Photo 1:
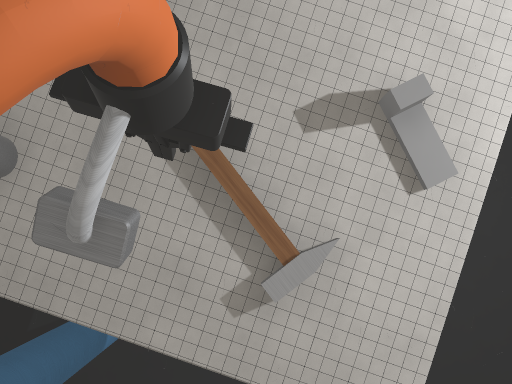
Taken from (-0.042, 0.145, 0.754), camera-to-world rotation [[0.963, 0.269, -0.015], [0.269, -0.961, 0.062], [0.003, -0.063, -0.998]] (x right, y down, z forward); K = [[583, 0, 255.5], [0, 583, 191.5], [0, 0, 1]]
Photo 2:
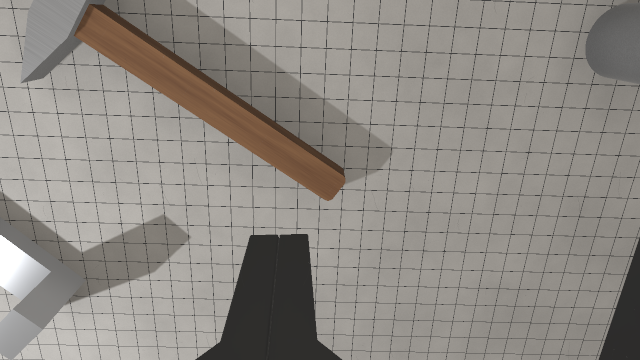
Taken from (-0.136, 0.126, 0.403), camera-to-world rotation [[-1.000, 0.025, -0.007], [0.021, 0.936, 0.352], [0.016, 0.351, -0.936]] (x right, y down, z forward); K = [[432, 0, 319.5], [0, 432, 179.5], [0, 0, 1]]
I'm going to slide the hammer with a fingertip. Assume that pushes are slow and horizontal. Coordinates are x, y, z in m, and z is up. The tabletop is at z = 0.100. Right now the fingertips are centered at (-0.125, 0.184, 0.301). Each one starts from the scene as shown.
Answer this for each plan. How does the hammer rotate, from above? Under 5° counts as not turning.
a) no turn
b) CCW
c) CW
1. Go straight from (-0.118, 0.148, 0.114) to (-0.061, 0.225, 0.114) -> c
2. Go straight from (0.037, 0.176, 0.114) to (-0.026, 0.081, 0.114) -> b
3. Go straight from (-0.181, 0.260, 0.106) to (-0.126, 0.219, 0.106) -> a
